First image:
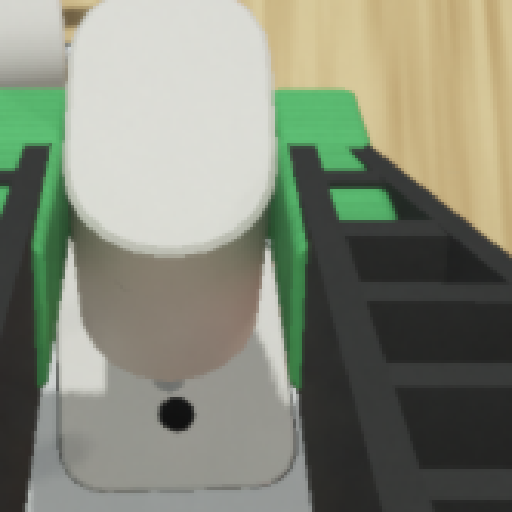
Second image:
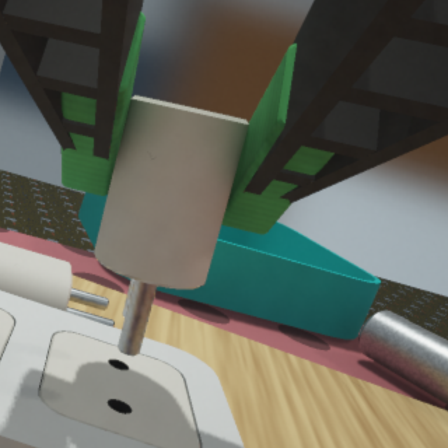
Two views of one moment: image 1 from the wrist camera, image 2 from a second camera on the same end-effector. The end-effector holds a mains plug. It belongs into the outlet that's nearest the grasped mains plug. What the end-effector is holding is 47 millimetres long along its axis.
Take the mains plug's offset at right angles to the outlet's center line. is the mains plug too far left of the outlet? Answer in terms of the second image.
yes
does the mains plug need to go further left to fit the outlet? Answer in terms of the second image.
no
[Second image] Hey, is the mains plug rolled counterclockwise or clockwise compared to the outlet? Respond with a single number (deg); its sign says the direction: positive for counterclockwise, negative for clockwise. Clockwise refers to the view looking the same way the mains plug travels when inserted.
-4
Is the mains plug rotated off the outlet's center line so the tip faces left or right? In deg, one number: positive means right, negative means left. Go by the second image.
+5
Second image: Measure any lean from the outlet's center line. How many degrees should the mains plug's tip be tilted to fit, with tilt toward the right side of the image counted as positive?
-5°
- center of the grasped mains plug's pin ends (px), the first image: (169,310)
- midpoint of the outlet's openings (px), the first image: (172,349)
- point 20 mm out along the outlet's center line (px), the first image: (185,281)
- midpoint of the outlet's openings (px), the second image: (119,384)
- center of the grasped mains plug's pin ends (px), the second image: (129,333)
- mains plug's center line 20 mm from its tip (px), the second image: (153,241)
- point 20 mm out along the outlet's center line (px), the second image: (150,297)
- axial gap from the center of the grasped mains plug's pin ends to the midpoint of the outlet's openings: 11.0 mm
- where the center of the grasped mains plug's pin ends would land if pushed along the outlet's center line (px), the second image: (113,380)
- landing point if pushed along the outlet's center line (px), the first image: (162,345)
